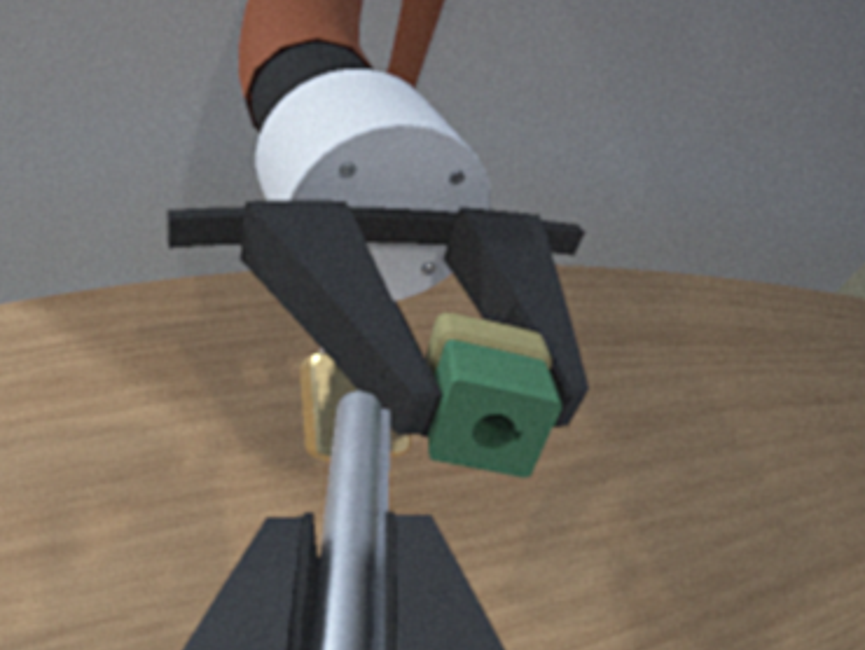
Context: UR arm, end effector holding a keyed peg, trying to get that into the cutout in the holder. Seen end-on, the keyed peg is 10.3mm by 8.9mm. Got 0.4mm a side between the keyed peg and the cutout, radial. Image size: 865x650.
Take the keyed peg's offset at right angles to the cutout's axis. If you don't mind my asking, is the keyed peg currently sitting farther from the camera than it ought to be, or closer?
closer
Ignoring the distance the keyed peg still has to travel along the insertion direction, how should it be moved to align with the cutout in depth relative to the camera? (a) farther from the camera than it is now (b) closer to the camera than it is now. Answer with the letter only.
a
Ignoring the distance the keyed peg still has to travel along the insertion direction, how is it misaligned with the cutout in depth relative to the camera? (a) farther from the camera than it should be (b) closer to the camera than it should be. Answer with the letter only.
b
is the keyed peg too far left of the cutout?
yes
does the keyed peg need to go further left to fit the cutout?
no
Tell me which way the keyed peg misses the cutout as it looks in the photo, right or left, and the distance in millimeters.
Left, 27 millimeters
